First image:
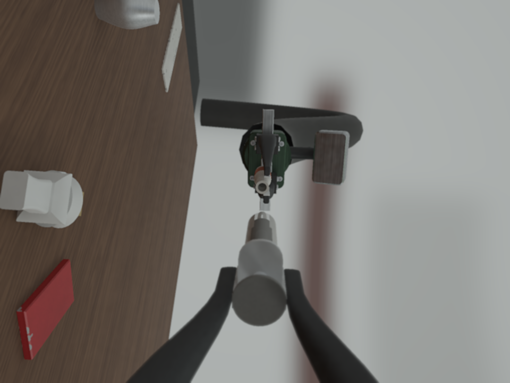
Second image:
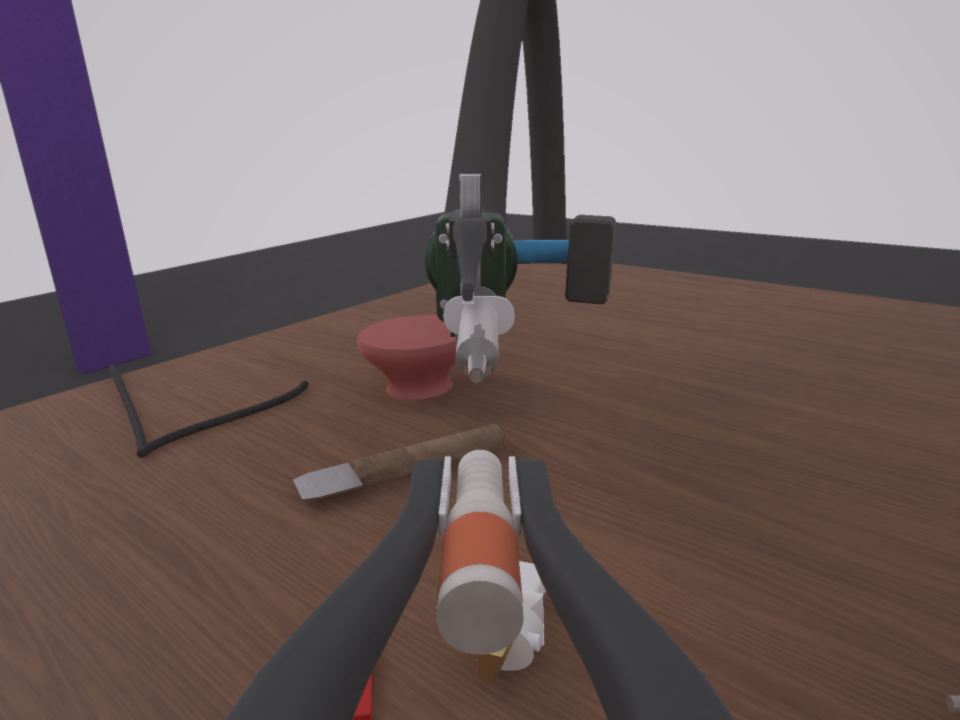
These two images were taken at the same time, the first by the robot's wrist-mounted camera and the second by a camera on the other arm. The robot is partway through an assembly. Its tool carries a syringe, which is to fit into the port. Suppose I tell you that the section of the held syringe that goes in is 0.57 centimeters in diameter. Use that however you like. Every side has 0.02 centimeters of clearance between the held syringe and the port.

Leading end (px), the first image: (262, 215)
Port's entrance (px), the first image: (262, 187)
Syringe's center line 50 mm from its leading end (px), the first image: (260, 252)
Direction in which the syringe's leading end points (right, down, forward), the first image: [0.03, -0.23, 0.97]
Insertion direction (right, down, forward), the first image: [0.03, -0.24, 0.97]
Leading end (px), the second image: (476, 375)
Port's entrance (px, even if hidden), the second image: (480, 469)
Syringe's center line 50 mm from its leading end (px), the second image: (478, 330)
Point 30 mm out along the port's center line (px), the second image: (480, 416)
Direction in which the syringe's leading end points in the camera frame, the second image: [-0.01, 0.30, -0.95]
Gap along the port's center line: 60 mm
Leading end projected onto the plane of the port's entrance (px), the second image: (475, 467)
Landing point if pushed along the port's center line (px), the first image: (263, 188)

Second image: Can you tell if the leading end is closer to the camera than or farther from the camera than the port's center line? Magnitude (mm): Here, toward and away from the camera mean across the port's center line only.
Closer, 1 mm

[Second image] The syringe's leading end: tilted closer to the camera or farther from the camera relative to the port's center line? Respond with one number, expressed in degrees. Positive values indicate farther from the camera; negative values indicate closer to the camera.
0

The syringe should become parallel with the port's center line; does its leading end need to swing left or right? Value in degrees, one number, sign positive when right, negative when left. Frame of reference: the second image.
1

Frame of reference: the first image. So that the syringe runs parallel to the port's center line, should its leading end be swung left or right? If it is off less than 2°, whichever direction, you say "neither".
neither
